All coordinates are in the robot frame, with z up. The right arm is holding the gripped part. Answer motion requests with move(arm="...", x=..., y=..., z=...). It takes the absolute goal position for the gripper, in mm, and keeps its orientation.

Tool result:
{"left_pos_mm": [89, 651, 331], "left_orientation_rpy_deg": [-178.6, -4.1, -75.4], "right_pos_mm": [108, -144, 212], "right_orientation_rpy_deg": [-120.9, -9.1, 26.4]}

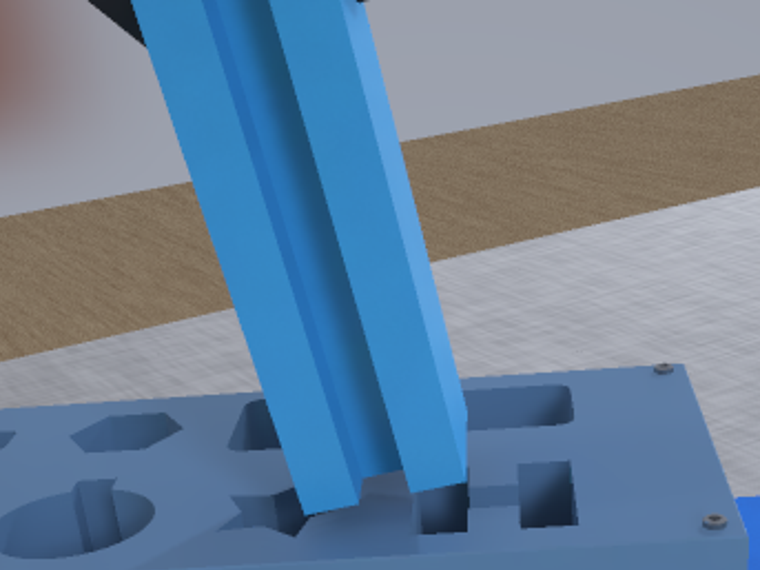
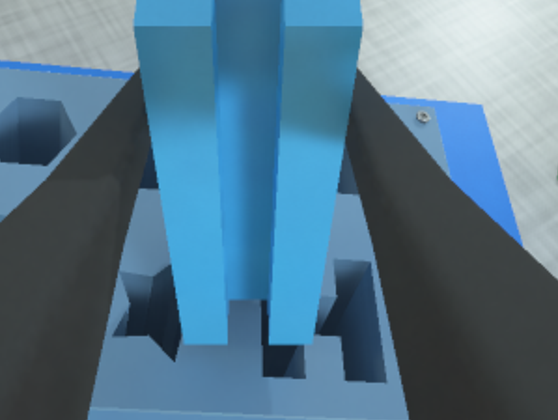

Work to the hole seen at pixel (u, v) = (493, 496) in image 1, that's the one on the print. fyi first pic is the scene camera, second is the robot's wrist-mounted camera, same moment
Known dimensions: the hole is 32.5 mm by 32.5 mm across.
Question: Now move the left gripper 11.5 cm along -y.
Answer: move(arm="left", x=89, y=536, z=331)

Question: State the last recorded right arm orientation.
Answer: [-120.9, -9.1, 26.4]
